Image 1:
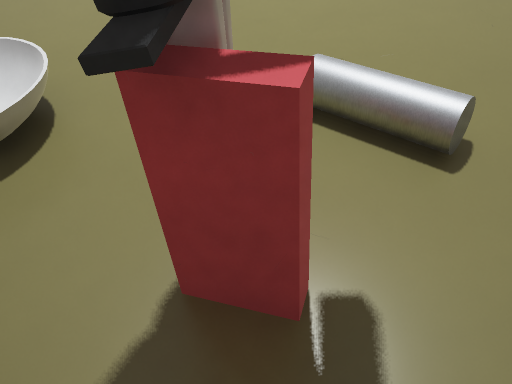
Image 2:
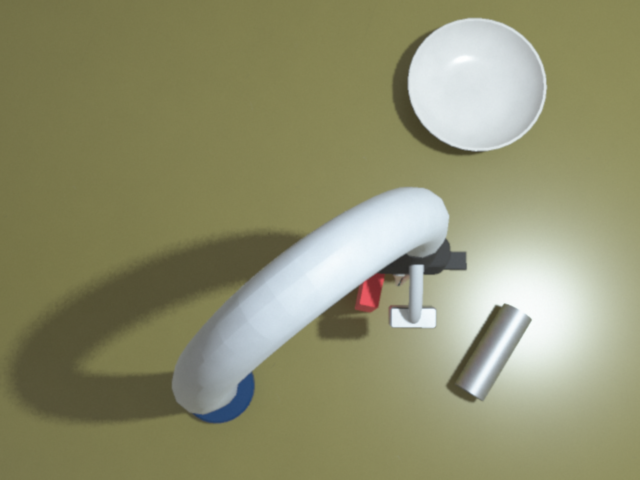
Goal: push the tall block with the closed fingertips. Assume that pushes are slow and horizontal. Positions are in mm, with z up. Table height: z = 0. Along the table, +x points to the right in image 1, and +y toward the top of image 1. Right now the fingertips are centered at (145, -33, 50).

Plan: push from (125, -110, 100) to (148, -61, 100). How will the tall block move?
It starts to tip over.
